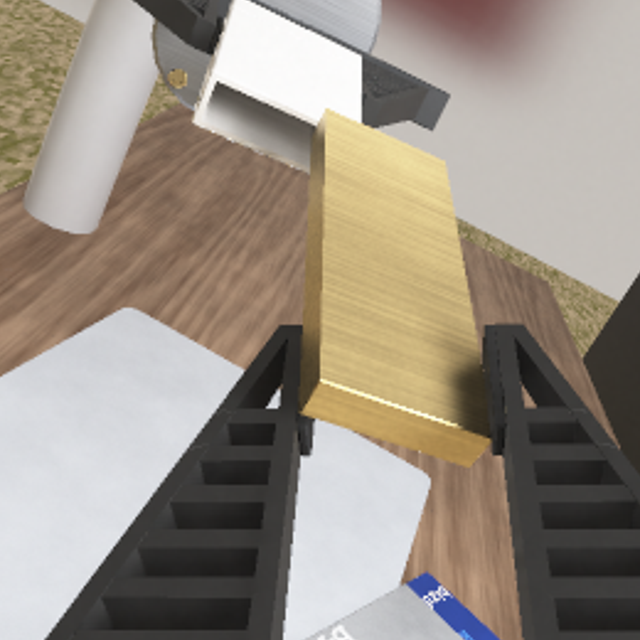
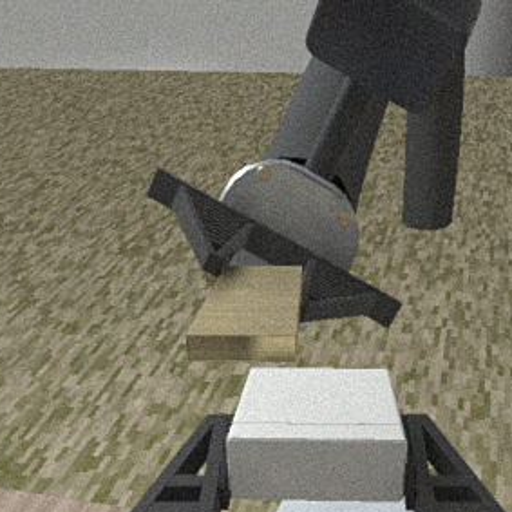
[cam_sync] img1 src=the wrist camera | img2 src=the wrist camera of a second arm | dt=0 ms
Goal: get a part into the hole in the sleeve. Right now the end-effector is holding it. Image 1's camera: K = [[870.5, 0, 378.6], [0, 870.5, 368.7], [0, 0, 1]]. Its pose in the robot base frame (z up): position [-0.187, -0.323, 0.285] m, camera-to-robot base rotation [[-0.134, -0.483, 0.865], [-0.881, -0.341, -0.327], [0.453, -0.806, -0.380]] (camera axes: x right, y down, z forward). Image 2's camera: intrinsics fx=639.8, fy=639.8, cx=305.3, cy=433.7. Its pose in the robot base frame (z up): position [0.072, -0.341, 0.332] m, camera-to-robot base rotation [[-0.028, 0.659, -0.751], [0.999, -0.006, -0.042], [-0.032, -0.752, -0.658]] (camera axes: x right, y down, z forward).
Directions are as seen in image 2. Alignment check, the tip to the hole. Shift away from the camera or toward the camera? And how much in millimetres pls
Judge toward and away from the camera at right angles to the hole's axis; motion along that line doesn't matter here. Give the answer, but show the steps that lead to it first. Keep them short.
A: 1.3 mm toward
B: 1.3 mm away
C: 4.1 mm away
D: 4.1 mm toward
Image 2: tip at (241, 348), hole at (319, 393)
Image 1: tip at (379, 148), hole at (276, 131)
Let g be the gap along the axis, d the offset away from image 2's camera, and s the offset to the right in image 2
s ≈ -17.6 mm
In image 2 it looks 8.6 mm out along the axis: 0.36 g - 0.92 d - 0.17 s = 8.6
In image 1 it looks -0.7 mm out along the axis: 0.48 g + 0.87 d - 0.02 s = -0.7
Solving: g = 5.2 mm, d = -4.1 mm
Final answer: C
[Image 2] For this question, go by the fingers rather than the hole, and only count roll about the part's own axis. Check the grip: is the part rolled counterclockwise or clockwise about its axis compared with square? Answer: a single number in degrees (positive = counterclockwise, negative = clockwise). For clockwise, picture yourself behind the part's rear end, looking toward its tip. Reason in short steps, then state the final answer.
Across its tip, its midline runs from (186, 348) to (295, 348)
Square in the fingers, that would run from (191, 323) to (289, 373)
So it's rolled about 28° clockwise
Final answer: -28
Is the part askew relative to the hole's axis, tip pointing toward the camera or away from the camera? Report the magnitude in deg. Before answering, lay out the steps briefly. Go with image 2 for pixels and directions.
Tip at (241, 348)
50 mm back along its center line: (260, 288)
If it were straight, that would be at (264, 294)
The difference has a component of 4.8 px toward the camera
At about 3.58 px/mm, that's 4.8 / 3.58 = 1.3 mm
Its rear end leans asin(1.3 / 50) = 1° that way, so its tip points away from the camera
Final answer: away, 1 degree
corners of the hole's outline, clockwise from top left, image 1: (216, 80), (350, 141), (330, 177), (200, 120)
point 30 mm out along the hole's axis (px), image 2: (321, 349)
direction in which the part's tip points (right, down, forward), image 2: [-0.01, 0.45, -0.89]
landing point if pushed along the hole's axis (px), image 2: (237, 356)
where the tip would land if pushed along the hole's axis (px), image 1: (379, 133)
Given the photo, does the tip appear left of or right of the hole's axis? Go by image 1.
right
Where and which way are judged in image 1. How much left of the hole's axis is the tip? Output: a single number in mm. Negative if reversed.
-18.0
